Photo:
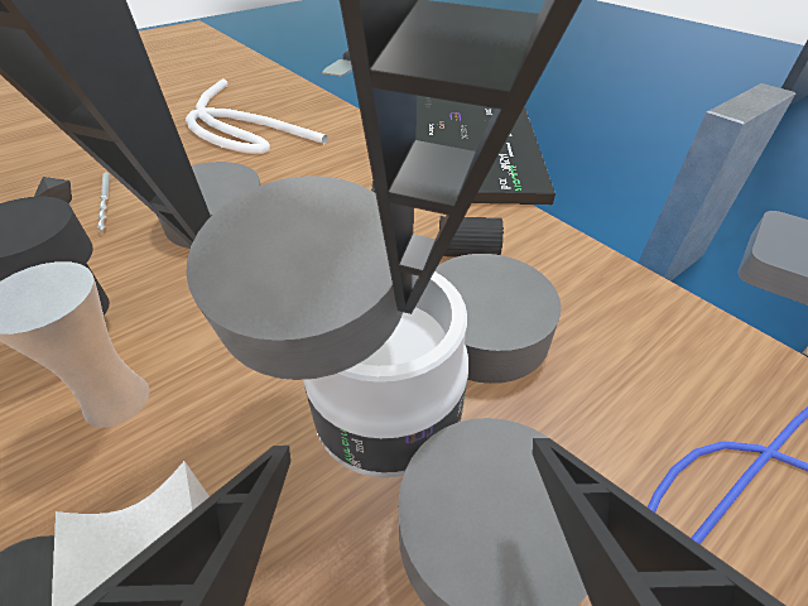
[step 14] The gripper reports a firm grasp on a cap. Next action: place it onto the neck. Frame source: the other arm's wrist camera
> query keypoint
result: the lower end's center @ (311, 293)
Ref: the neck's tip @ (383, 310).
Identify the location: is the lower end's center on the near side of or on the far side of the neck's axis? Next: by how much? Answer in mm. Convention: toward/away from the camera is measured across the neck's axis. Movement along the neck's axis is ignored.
5.9 mm to the far side
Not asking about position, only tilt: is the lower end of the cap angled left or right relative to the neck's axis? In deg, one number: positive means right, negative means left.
3
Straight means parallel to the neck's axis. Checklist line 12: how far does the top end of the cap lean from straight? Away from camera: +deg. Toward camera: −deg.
-10°
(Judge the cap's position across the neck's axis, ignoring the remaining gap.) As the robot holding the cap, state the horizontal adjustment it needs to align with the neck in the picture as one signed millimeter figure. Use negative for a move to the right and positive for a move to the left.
-20.5 mm
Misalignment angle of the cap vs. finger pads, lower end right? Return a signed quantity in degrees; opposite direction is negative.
0
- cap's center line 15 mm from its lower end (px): (301, 260)
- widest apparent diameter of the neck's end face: 162 px
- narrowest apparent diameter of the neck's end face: 116 px
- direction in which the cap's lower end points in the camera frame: [0.02, 0.58, 0.82]
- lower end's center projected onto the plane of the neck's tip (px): (314, 305)
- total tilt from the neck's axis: 10 degrees
